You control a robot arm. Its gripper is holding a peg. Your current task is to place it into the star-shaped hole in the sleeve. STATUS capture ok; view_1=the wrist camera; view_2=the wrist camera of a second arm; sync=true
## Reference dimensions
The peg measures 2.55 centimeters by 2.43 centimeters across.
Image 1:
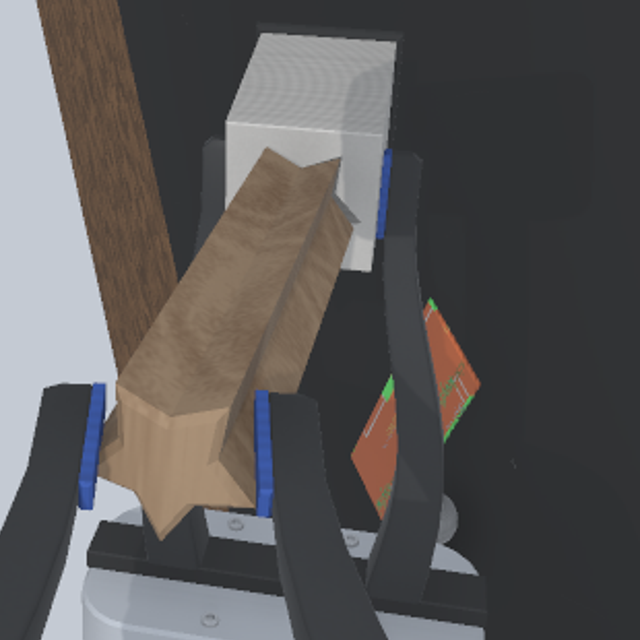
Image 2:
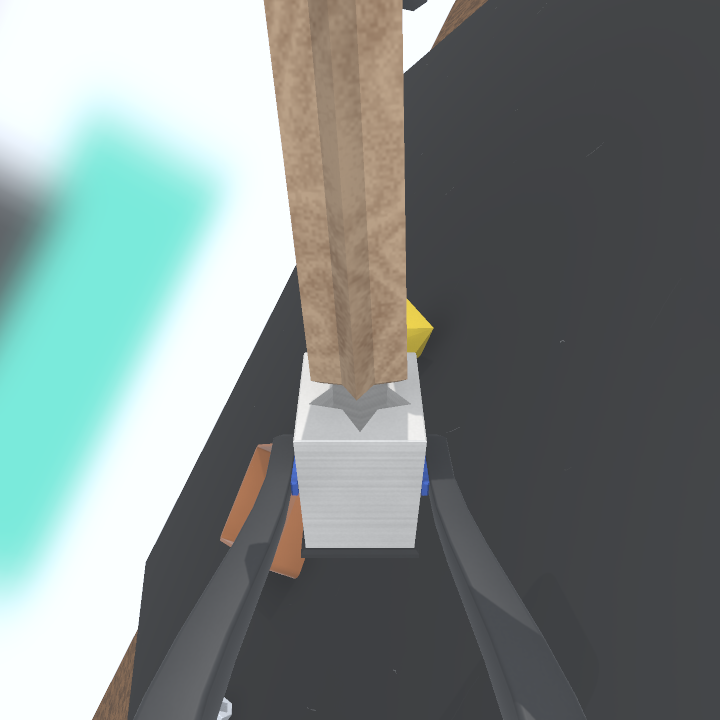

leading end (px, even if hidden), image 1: (298, 198)
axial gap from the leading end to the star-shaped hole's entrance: 4 mm
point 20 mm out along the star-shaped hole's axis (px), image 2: (359, 334)
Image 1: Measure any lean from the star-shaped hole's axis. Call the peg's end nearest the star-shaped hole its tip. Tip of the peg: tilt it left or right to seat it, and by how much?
Left by 5°
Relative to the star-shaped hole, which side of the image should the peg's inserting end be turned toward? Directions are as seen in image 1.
Left
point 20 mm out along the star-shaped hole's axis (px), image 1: (287, 249)
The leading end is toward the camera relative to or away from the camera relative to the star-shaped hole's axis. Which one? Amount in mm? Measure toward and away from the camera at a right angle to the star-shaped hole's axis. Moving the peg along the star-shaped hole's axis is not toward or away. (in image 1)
toward, 3 mm
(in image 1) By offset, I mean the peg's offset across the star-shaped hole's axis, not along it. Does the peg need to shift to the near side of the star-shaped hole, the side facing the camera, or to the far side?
far
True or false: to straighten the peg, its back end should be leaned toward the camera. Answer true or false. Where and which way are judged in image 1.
false
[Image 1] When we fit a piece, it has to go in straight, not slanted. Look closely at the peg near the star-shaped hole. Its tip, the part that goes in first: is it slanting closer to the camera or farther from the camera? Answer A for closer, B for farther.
B
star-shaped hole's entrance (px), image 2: (359, 392)
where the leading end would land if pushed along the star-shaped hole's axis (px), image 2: (359, 385)
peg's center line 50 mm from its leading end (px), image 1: (247, 300)
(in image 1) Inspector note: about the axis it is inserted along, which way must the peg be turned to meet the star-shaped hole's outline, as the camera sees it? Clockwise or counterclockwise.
counterclockwise
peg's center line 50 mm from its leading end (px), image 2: (347, 187)
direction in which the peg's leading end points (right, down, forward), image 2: [0.06, 0.85, 0.52]
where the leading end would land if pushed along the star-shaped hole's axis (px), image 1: (300, 189)
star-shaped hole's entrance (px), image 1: (300, 199)
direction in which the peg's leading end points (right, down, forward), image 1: [0.25, -0.39, 0.88]
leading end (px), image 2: (359, 375)
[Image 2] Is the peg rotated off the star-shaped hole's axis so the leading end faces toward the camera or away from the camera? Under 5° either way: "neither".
toward
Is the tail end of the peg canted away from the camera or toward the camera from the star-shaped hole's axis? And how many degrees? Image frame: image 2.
away, 9°
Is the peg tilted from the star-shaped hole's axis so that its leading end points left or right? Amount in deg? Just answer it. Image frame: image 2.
right, 3°
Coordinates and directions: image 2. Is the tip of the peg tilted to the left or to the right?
The tip is tilted to the right.
